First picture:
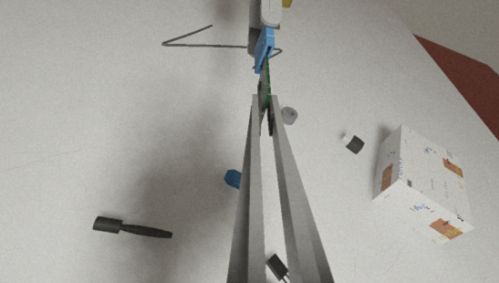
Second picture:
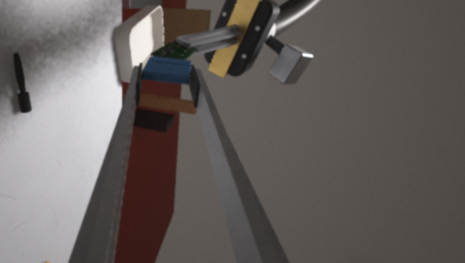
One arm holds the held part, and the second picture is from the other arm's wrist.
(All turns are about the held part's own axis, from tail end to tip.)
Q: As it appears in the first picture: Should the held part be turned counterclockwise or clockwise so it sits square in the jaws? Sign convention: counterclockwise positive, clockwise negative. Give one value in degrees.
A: +11
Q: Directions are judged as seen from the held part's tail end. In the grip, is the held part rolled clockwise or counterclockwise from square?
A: clockwise
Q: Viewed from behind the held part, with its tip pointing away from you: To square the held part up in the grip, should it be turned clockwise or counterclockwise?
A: counterclockwise
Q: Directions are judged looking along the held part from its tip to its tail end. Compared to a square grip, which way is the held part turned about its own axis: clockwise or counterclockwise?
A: counterclockwise
